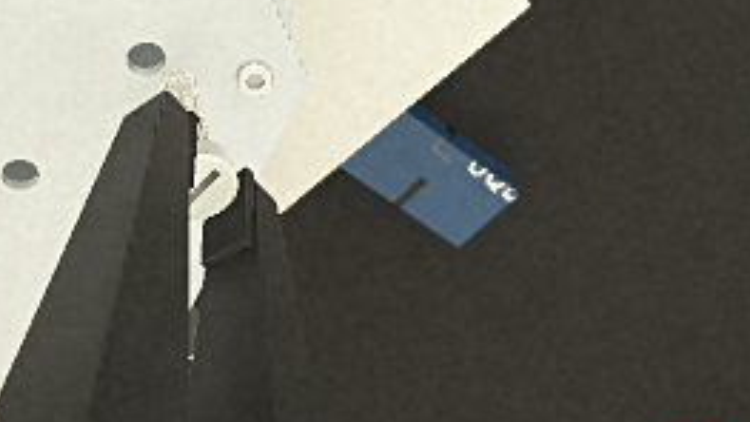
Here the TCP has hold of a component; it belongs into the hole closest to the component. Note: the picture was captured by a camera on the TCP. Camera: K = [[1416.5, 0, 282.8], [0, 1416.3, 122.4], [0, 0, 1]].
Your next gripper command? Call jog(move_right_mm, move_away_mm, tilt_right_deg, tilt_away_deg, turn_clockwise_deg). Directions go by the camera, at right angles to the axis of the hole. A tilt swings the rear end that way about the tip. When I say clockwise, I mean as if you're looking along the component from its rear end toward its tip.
jog(-4.3, -3.2, -3, 4, 0)

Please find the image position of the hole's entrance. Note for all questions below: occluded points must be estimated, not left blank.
[146, 59]

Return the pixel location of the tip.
[178, 84]

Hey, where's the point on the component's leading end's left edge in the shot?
[161, 85]

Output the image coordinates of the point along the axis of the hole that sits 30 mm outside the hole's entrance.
[154, 188]

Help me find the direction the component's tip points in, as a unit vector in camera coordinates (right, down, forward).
[-0.16, -0.50, 0.85]

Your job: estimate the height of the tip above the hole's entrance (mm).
2.2 mm

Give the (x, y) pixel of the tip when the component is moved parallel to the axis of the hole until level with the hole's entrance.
[177, 75]

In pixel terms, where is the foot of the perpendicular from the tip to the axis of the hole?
[146, 67]
